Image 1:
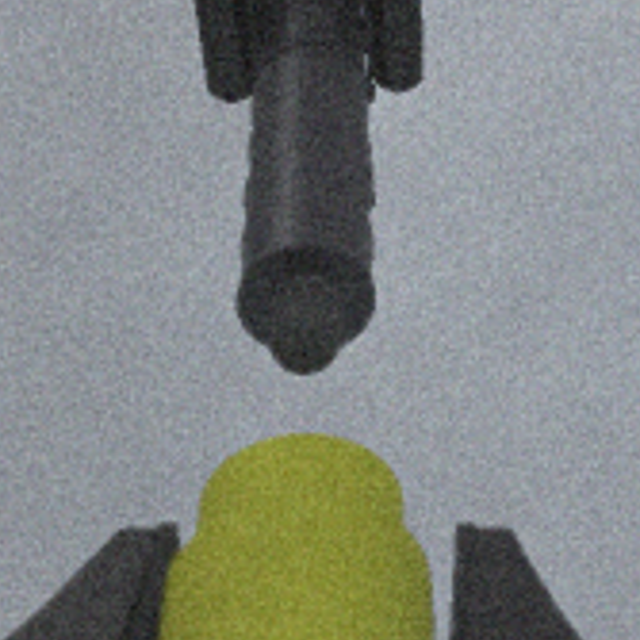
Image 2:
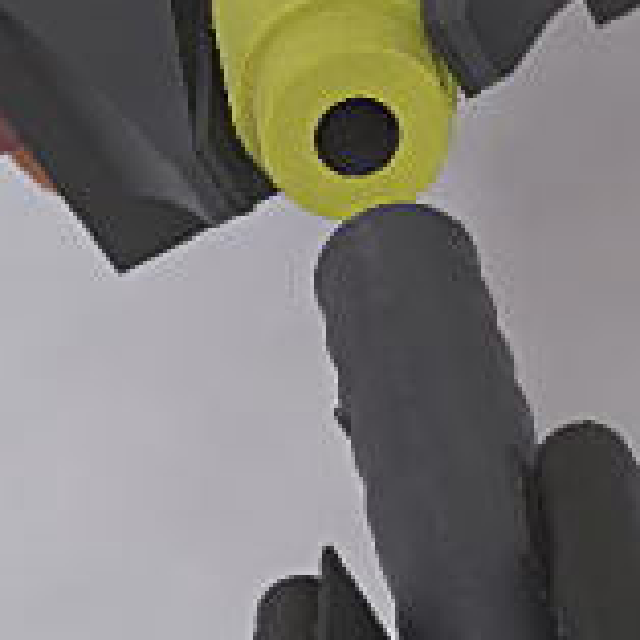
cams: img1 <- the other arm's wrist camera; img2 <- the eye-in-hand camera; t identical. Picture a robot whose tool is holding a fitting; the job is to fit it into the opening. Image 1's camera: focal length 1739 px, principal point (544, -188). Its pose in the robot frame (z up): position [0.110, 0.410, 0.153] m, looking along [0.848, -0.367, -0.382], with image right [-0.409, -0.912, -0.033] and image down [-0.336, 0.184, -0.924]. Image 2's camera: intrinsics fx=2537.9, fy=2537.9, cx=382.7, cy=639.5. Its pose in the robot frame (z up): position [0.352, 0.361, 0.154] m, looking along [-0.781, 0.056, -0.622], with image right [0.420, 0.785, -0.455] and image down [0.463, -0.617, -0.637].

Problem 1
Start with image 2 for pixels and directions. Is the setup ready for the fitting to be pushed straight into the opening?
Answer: Yes. It's lined up and straight, so push it straight in.
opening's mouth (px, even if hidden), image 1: (301, 505)
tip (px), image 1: (305, 351)
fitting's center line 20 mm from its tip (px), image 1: (308, 184)
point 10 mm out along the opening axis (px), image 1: (304, 395)
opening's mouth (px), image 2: (357, 137)
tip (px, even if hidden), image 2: (385, 236)
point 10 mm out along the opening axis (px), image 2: (376, 204)
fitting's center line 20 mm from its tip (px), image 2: (431, 398)
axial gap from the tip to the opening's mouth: 14.5 mm
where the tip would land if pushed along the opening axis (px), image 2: (357, 137)
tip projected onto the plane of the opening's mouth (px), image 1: (301, 505)
